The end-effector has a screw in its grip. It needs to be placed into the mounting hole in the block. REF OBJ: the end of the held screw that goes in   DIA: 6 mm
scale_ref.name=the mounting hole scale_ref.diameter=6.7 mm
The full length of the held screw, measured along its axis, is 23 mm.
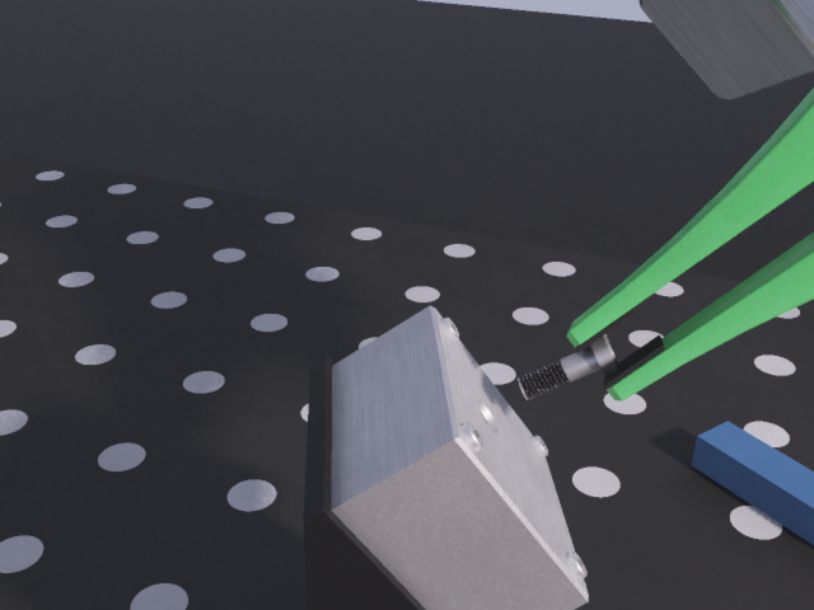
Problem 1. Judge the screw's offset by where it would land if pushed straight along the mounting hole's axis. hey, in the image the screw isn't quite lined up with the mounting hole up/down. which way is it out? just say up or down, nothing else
up

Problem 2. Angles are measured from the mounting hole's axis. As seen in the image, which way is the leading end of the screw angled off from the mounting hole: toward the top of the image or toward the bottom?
top

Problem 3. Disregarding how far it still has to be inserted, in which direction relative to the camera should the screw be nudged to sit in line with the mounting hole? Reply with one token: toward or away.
toward
